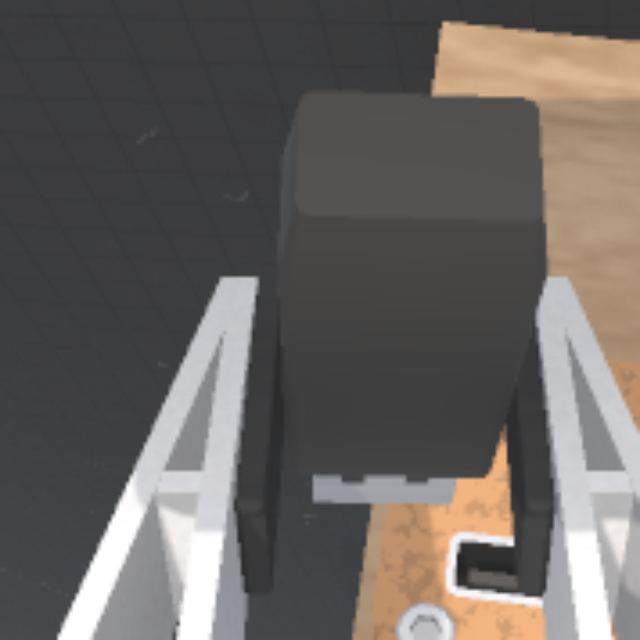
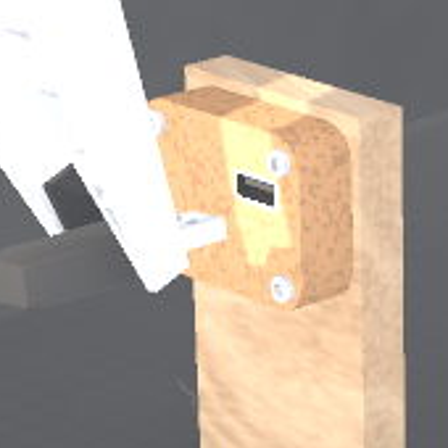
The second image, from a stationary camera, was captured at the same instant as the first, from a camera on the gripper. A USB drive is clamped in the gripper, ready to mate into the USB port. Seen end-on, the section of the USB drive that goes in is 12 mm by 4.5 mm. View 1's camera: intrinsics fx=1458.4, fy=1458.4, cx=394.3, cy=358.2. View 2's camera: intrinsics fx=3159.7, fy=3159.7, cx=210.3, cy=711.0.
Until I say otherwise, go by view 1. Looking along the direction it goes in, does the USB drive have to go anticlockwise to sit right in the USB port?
No
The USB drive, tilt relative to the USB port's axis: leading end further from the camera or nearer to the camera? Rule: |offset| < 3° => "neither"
neither
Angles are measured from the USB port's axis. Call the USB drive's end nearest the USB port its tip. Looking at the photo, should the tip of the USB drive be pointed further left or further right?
It should be pointed further right.
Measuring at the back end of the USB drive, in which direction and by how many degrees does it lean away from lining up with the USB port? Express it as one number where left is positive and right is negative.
-3°
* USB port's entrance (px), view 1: x=518, y=571
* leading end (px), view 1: x=382, y=480
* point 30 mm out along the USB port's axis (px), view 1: x=545, y=458
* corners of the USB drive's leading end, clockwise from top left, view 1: x=313, y=454, x=450, y=457, x=451, y=505, x=311, y=503
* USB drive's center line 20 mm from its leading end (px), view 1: x=394, y=377
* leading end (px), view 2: x=209, y=224
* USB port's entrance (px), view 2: x=256, y=190
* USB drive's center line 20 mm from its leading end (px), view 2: x=127, y=248
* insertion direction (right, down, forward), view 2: [0.78, -0.31, 0.55]
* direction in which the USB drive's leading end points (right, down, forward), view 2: [0.81, -0.31, 0.50]
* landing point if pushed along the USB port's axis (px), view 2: x=297, y=199
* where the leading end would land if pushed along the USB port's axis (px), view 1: x=384, y=564
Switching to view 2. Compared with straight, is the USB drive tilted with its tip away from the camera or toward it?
It's tilted with its tip toward the camera.
